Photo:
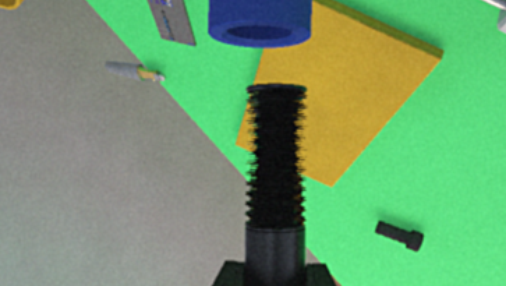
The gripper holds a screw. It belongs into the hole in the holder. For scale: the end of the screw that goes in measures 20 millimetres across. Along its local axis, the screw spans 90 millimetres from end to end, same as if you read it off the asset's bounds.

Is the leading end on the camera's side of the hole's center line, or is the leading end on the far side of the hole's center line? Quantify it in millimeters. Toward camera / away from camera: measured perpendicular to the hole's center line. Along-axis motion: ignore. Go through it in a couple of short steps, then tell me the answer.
Leading end at (276, 86), hole at (259, 36)
Gap along the axis ≈ 16.3 mm
Pushed straight in, it lands at (277, 33)
Its miss has a component of 3.1 px towards the camera
Scale that way ≈ 0.84 px/mm
Offset = 3.1 / 0.84 = 3.7 mm
=> camera's side, 3.7 mm
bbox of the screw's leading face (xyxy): [247, 83, 305, 90]
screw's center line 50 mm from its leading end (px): (275, 246)
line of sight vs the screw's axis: 83°
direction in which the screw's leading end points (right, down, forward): [0.01, -1.00, -0.07]
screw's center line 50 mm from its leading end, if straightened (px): (273, 247)
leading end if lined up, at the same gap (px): (258, 88)
